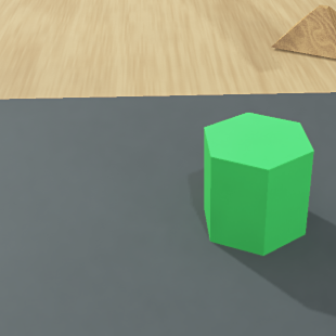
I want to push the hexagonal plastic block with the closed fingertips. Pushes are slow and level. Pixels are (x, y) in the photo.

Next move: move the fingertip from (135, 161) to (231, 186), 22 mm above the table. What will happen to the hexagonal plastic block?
It slides, and turns counterclockwise by about 30° (seen from above).

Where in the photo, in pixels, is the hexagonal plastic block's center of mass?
(255, 181)

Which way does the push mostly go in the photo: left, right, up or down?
right
